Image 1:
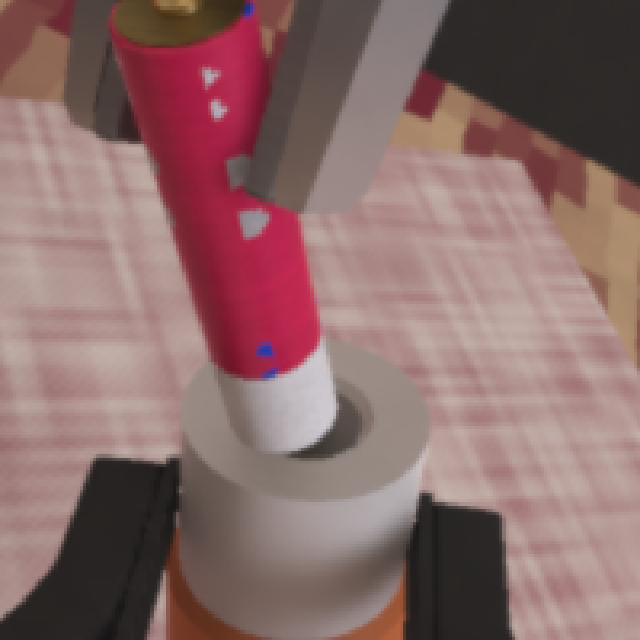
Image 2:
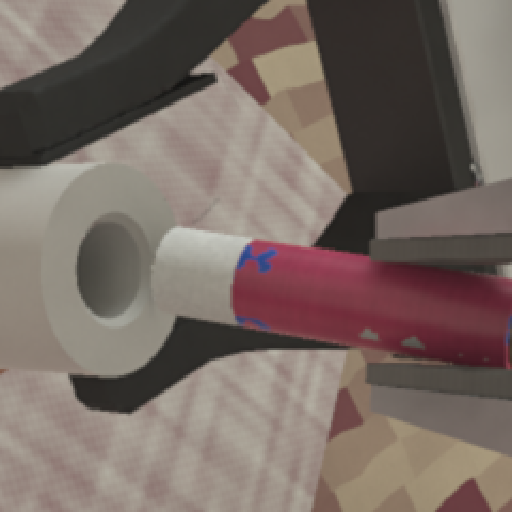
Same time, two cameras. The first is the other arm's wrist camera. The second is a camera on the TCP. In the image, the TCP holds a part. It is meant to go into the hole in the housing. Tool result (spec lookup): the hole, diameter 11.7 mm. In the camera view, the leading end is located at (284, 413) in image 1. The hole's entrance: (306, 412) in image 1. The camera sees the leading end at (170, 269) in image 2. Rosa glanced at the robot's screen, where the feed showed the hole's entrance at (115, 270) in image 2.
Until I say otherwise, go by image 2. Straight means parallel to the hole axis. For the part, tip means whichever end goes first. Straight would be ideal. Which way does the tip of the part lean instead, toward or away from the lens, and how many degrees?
Toward the lens, 13°
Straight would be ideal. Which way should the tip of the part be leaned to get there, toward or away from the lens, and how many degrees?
Away from the lens, 13°
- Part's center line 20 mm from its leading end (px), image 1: (245, 261)
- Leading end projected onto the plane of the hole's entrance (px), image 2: (145, 269)
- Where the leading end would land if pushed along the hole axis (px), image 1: (281, 443)
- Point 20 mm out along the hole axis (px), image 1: (323, 249)
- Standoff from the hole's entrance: 4 mm
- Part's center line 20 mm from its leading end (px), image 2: (322, 295)
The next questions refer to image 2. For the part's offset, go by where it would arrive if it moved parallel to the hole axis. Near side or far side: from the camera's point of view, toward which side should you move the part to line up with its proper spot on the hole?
Near side
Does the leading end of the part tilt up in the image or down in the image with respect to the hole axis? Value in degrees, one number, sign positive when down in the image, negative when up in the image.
-8
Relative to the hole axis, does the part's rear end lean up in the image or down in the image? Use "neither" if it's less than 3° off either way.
Down
